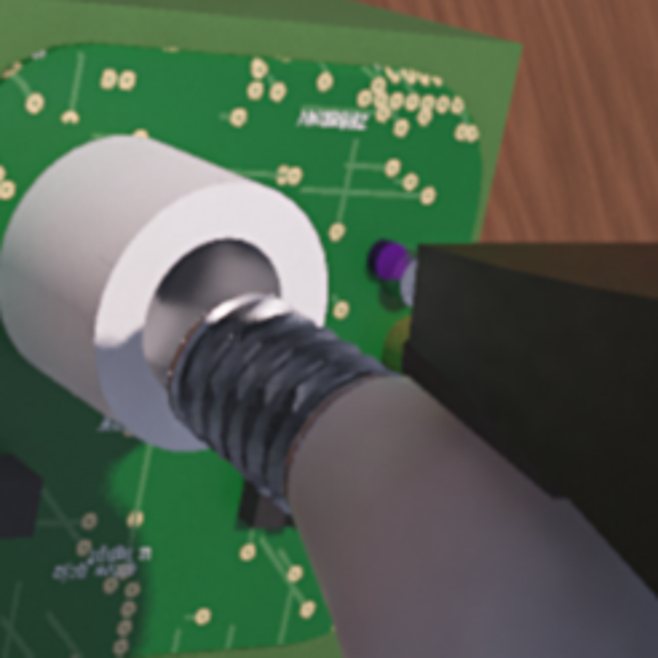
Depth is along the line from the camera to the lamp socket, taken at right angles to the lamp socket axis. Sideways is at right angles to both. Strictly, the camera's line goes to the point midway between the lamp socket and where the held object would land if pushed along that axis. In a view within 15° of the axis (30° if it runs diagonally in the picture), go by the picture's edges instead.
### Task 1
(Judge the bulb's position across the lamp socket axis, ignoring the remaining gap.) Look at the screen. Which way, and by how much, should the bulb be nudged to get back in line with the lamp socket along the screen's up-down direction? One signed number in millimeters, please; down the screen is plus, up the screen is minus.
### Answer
-2.2 mm

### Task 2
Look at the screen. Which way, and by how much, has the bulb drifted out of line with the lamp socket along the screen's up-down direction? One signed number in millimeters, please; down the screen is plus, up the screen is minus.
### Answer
+2.2 mm

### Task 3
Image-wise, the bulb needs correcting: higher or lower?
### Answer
Higher

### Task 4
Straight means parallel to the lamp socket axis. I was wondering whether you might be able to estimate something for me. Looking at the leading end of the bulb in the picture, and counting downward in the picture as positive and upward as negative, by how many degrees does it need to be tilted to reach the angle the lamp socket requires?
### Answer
+6°

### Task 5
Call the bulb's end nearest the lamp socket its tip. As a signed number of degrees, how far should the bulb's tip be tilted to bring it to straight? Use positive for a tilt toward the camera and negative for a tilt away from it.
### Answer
-6°

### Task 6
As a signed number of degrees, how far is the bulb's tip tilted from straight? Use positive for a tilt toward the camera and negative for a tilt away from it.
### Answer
+6°

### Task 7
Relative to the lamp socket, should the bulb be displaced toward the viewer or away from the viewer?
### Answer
Away from the viewer
